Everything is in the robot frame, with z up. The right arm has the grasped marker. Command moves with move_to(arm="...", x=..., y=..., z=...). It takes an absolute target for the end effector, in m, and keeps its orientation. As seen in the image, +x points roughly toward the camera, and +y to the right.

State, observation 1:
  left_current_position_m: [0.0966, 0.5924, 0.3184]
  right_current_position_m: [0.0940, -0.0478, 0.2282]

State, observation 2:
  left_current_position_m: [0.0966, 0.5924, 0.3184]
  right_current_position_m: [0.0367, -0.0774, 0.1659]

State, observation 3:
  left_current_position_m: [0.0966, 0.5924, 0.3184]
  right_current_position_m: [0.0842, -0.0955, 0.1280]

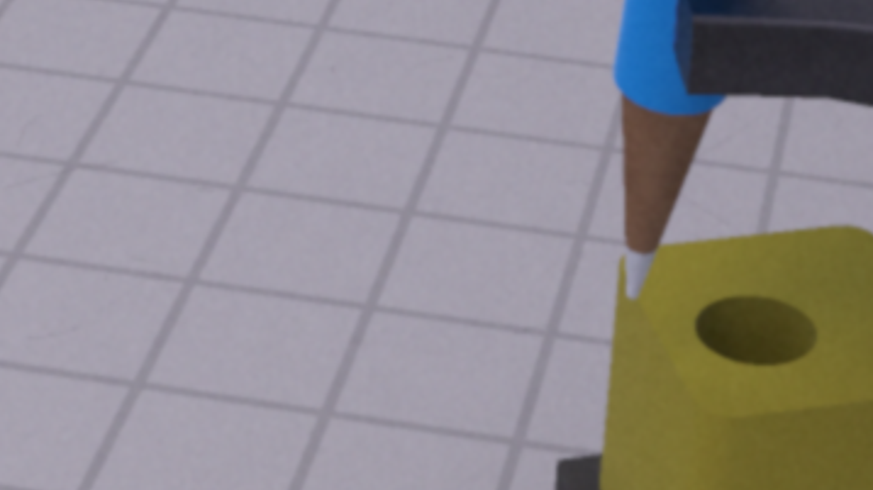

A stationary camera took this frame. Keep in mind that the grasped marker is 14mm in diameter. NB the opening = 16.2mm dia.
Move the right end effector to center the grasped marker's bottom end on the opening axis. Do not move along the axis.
move_to(arm="right", x=0.0710, y=-0.0800, z=0.1280)
